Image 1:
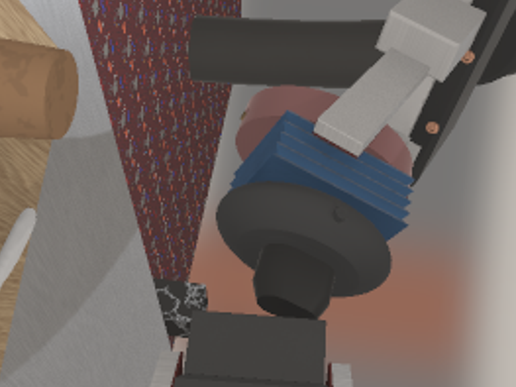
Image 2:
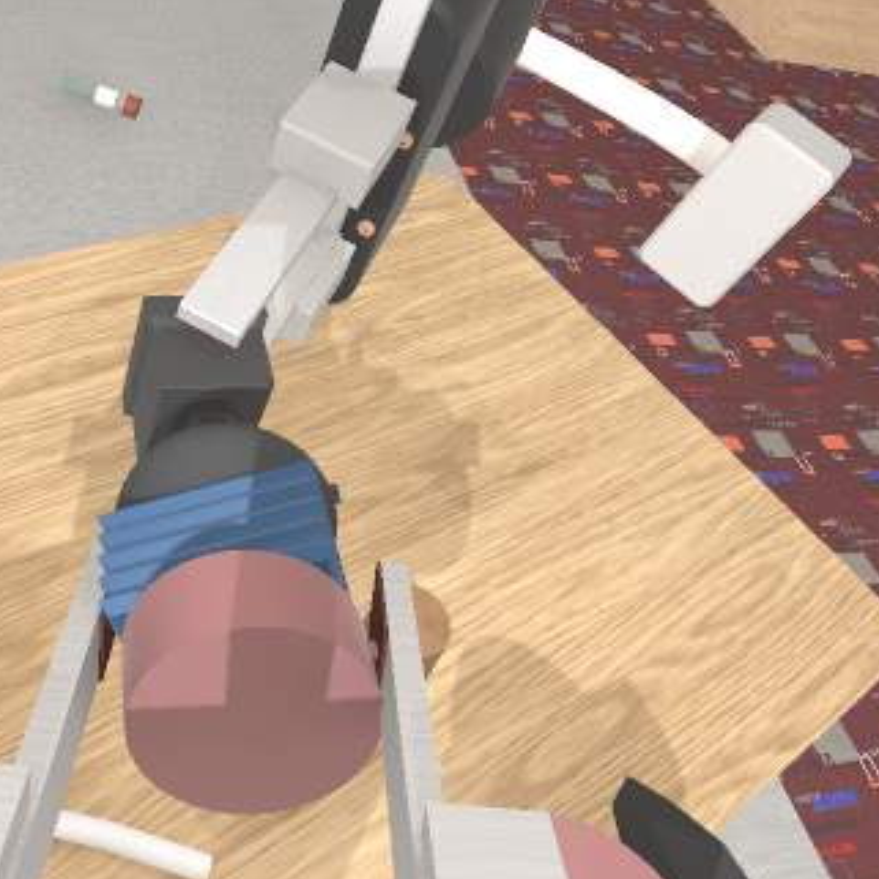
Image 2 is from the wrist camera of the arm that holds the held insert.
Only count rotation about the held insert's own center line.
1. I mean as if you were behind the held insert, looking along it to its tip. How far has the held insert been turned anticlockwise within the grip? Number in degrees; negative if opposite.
15

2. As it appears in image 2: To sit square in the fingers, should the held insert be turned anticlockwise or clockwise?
Clockwise

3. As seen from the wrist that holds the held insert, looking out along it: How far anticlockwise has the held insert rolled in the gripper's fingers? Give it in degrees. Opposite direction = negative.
15
